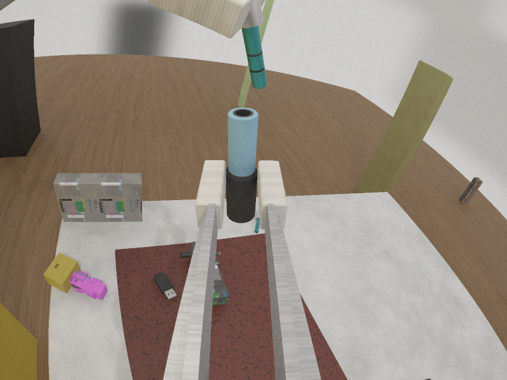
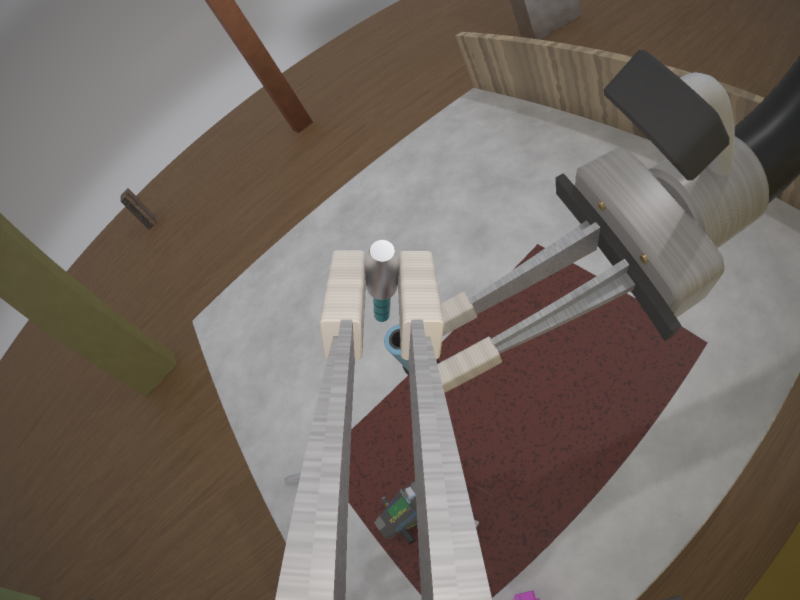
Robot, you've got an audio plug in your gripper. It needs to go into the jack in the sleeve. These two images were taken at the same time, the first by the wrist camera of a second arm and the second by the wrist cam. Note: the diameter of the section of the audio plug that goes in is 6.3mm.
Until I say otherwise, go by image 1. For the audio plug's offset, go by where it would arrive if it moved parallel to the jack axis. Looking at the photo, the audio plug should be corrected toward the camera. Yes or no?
Yes
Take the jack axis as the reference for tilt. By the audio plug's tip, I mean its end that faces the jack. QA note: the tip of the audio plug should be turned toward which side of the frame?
Left
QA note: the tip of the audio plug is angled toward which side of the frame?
Right
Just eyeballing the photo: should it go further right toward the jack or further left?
It should go further left.
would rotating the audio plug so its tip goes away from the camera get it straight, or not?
no
